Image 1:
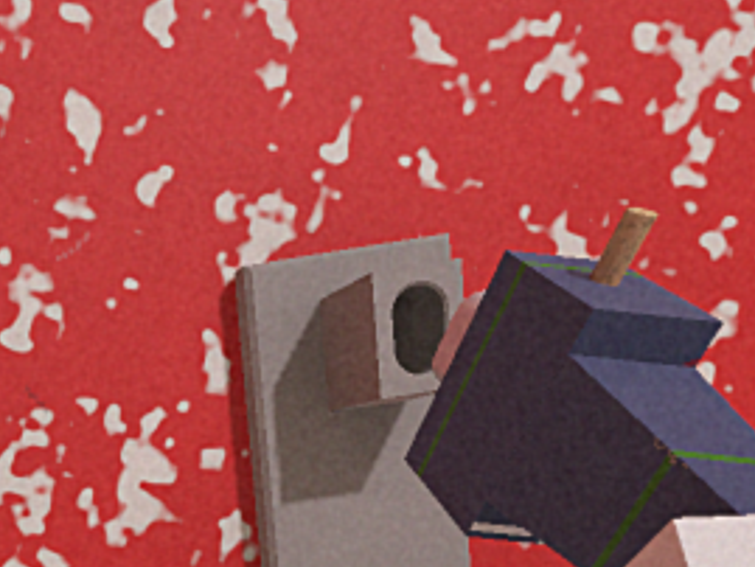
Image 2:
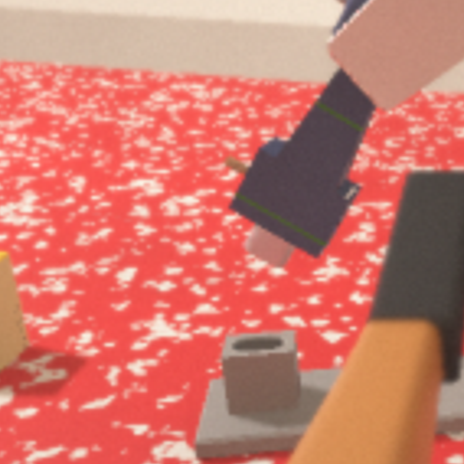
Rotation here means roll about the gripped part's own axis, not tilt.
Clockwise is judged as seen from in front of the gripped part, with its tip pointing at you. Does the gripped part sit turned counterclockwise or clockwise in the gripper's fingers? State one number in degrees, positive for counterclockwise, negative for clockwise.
8
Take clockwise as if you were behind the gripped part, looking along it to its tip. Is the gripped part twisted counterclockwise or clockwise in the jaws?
clockwise
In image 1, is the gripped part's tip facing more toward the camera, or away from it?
away
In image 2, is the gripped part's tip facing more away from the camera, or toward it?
away
